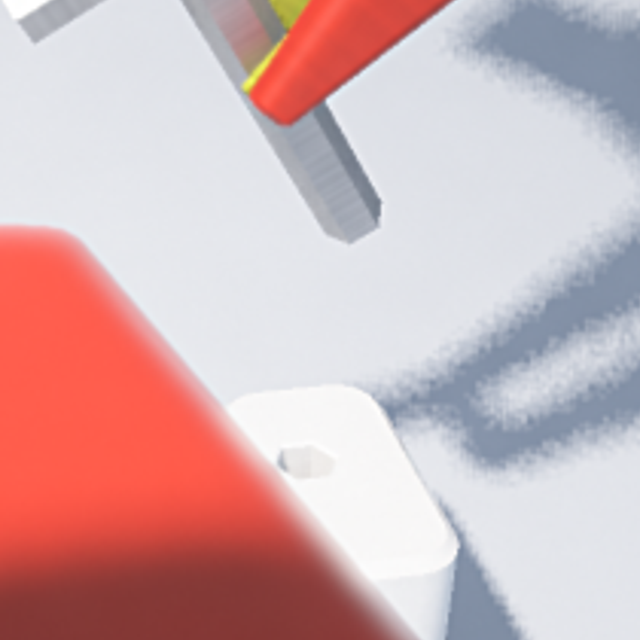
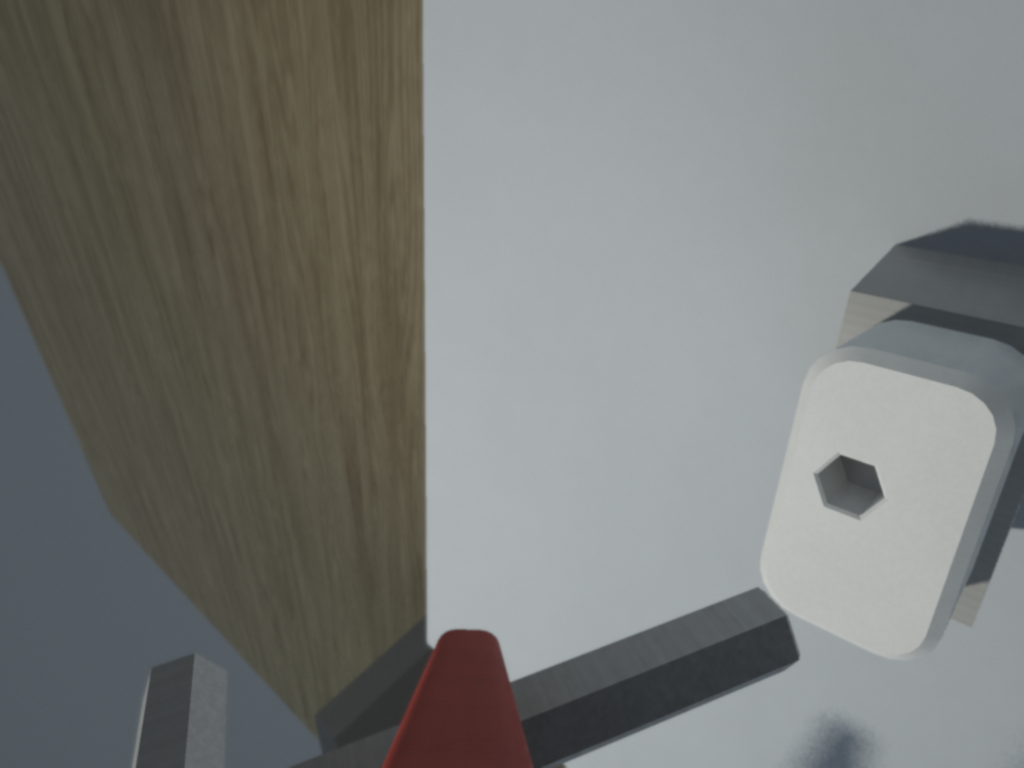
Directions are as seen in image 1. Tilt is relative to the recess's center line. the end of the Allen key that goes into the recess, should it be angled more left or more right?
left
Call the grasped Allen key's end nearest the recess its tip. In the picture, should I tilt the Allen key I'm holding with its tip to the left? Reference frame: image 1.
Yes
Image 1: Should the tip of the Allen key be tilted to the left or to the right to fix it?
The tip should be tilted to the left.
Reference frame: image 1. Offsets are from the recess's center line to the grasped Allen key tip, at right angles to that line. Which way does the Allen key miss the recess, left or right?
right
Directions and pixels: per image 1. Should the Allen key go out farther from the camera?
No
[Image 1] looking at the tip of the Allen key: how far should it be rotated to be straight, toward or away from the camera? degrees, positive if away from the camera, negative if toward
-26°
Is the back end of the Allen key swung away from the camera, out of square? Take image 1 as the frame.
No
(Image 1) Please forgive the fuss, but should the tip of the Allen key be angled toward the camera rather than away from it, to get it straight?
Yes
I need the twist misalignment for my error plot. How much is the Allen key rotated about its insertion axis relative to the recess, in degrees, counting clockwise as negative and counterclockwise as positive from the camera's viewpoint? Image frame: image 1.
3°
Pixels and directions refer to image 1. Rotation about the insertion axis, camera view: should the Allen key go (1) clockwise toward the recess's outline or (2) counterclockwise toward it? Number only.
1
